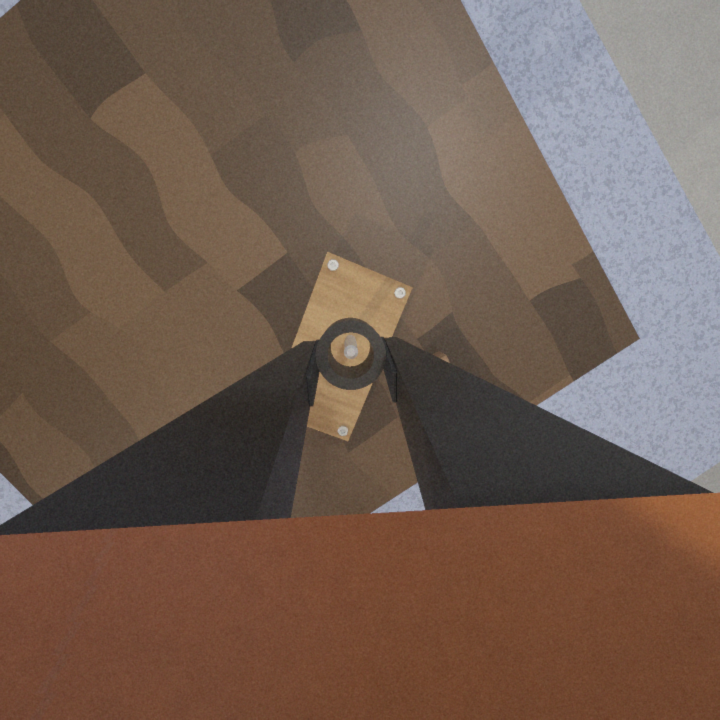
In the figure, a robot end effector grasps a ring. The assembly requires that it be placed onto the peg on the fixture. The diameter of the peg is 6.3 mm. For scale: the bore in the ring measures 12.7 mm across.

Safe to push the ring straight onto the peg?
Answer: No. Shift the ring 7.7 mm toward the bottom of the picture. Then guide it straight on.
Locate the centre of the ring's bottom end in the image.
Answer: (350, 347)
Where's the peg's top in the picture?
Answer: (351, 352)
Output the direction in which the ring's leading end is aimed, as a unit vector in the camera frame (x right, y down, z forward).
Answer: [-0.04, -0.17, 0.99]
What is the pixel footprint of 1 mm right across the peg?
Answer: 2.3
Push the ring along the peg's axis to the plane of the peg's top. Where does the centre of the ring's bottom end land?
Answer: (349, 334)
